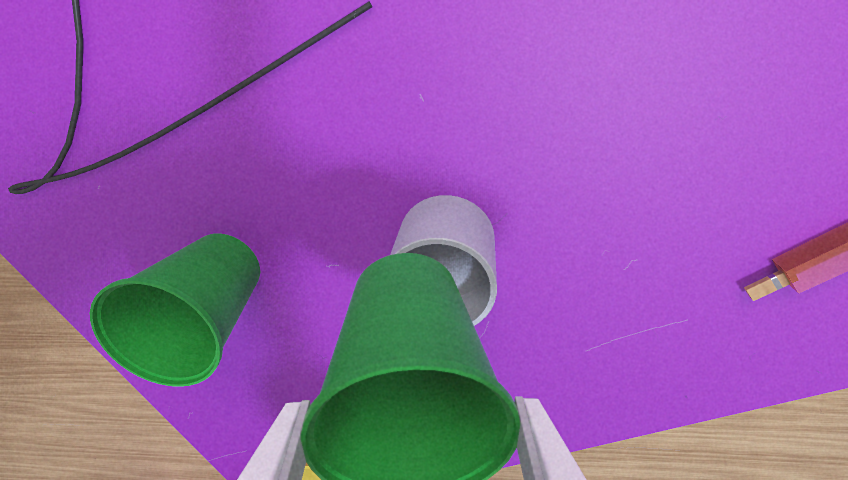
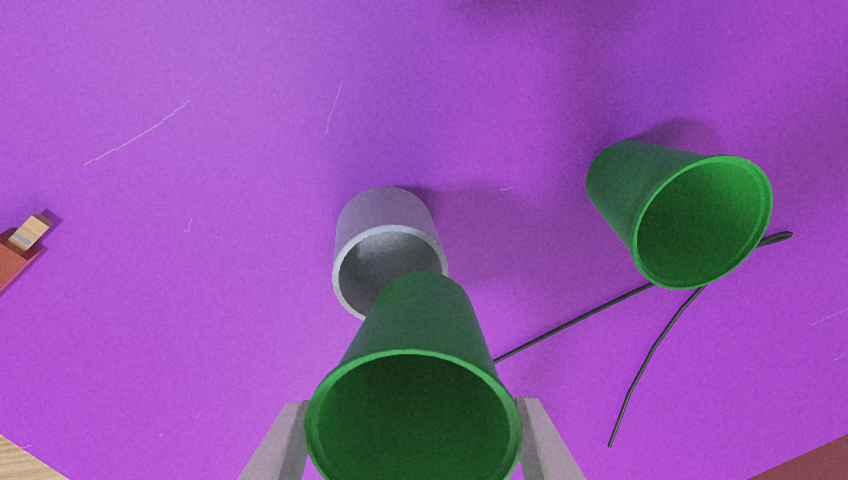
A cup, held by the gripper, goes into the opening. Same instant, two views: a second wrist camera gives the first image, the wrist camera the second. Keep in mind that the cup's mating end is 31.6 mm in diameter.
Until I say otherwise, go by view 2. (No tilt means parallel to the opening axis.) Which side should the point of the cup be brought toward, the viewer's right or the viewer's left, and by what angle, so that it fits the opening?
The viewer's left, 10°
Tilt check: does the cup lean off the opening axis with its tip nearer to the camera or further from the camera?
further
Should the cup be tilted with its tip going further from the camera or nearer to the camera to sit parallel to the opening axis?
nearer
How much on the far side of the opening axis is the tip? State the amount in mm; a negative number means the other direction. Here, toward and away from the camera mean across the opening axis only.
7.5
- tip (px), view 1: (405,295)
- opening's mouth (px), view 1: (438,289)
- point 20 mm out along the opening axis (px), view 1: (433,326)
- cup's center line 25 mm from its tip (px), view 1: (408,355)
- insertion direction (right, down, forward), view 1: [0.11, -0.45, 0.89]
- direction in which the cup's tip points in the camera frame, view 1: [-0.07, -0.51, 0.86]
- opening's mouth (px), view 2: (391,278)
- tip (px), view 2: (423,315)
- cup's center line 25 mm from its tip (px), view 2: (419,366)
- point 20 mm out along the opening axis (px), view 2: (395,313)
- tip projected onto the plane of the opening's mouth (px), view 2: (418,292)
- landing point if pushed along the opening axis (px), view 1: (411,271)
